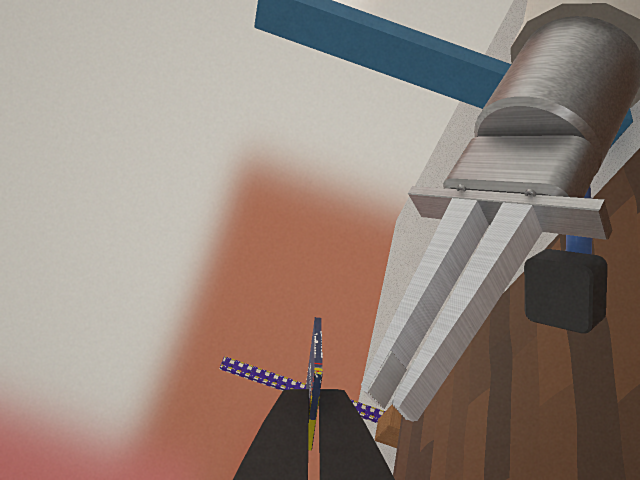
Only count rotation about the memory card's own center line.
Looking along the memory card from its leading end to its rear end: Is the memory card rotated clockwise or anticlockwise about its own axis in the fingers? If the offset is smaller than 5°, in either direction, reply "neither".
anticlockwise

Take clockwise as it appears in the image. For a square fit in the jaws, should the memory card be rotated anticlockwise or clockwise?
anticlockwise
